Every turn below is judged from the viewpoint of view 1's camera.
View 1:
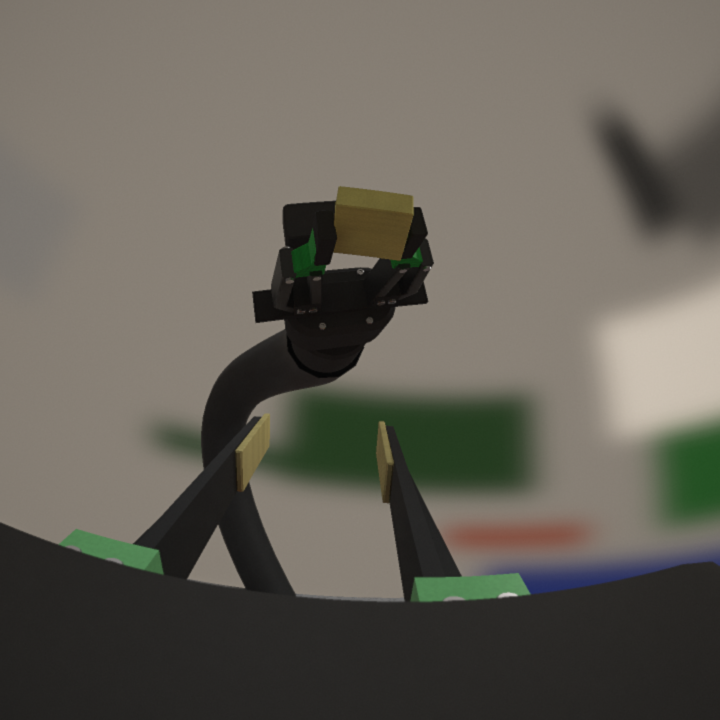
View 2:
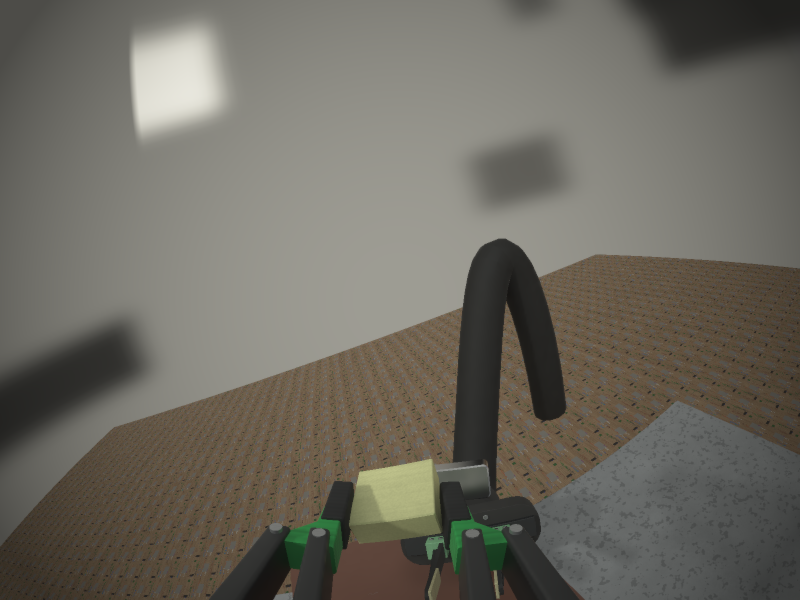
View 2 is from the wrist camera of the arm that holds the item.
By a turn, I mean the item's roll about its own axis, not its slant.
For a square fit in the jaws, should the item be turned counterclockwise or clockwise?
counterclockwise
